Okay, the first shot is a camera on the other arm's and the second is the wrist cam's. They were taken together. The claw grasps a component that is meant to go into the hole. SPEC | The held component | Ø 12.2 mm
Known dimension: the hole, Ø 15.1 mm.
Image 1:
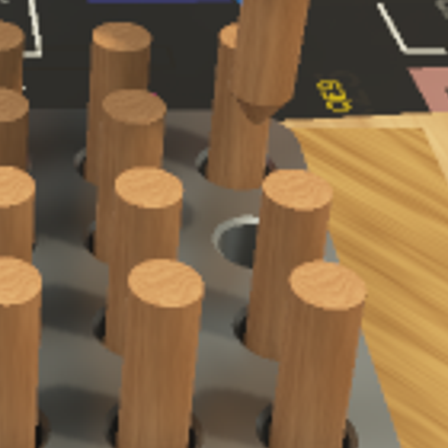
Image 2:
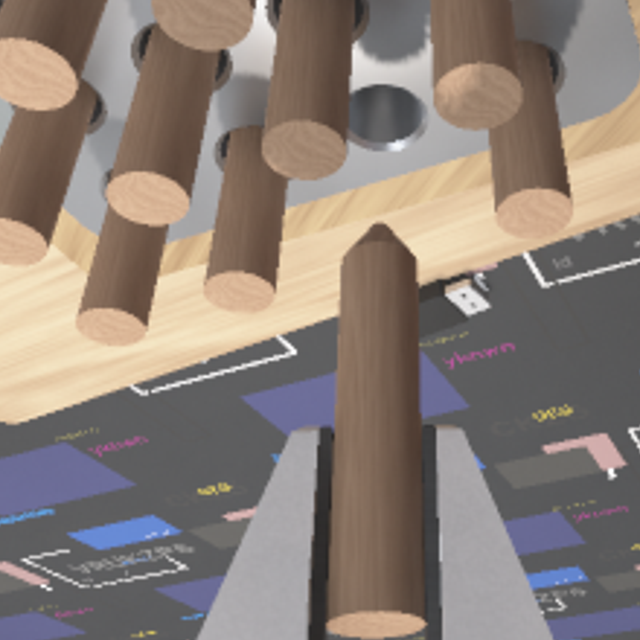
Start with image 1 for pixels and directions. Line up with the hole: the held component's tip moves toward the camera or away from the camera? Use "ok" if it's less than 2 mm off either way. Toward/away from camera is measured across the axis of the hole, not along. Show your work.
Image 1: tip at [255, 120], hole at [256, 242]
Image 2: tip at [379, 227], hole at [382, 119]
Let g be the gap along the axis, d the offset away from image 1's camera, and s the offset to the right in image 1
s ≈ -2.7 mm
In image 1 it looks 23.3 mm out along the axis: 0.8 g + 0.6 d = 23.3
In image 2 it looks -0.1 mm across the axis (right is positive): 0.98 d + 0.21 s = -0.1
Solving: g = 28.8 mm, d = 0.5 mm
Answer: ok
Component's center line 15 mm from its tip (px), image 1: [266, 54]
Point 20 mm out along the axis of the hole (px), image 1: [265, 161]
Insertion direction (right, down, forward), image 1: [0.01, 0.89, 0.46]
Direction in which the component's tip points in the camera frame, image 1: [-0.03, 0.88, 0.47]
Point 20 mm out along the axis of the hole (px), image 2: [381, 198]
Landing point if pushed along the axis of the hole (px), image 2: [382, 108]
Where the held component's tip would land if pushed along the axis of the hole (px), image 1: [242, 239]
